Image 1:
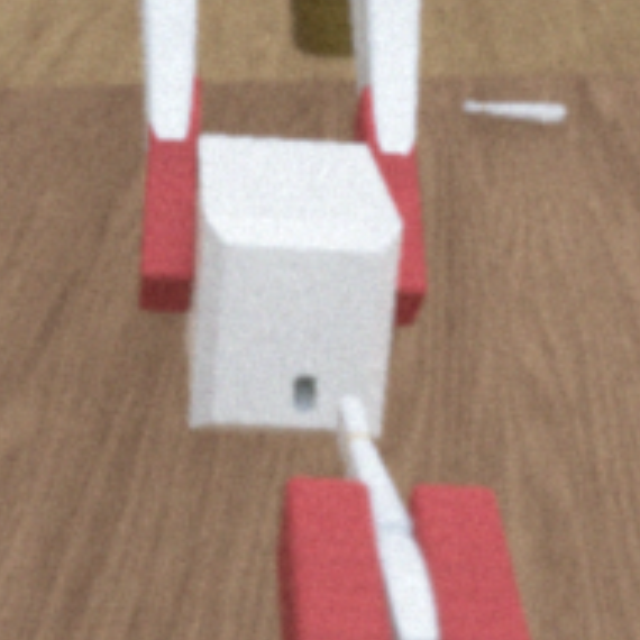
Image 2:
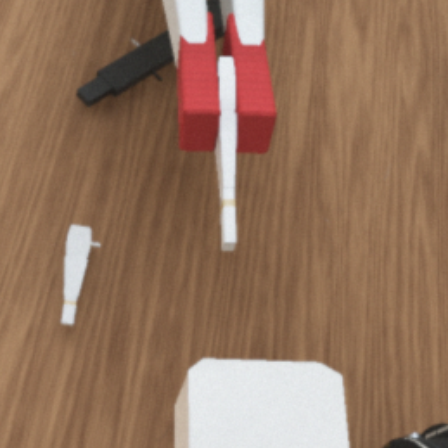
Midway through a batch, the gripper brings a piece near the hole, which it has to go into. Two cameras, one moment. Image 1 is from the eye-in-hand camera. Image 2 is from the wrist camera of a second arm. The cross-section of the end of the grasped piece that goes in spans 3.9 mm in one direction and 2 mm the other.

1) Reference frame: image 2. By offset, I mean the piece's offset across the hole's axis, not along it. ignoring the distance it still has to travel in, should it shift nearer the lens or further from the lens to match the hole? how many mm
further from the lens, 8.8 mm
